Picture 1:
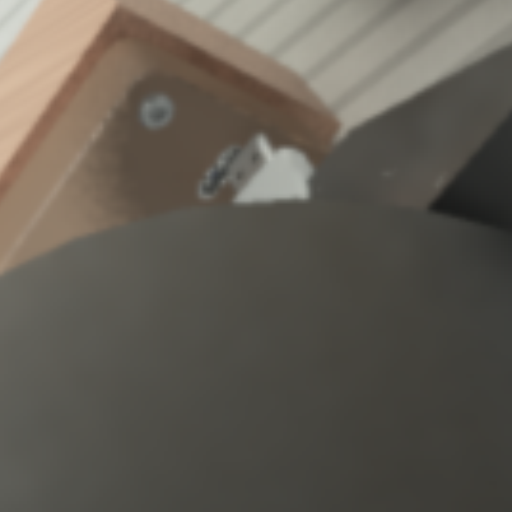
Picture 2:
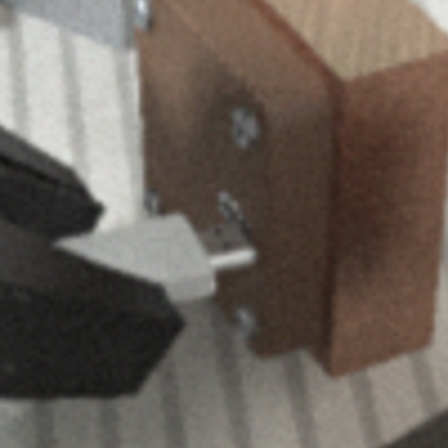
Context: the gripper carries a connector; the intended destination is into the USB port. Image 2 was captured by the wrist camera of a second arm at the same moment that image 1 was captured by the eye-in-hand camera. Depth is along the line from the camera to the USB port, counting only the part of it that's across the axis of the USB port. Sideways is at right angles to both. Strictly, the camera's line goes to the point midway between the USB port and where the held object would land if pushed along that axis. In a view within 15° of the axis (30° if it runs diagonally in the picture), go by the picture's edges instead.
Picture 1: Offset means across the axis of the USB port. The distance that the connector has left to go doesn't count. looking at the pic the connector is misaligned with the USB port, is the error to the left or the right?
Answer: to the right
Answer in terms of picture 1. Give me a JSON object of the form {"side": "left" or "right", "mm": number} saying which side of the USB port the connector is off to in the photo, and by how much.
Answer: {"side": "right", "mm": 4.5}
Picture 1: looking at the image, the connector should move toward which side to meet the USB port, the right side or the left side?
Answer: the left side
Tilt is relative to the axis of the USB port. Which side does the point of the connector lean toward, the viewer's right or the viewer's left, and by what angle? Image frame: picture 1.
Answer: The viewer's right, 6°
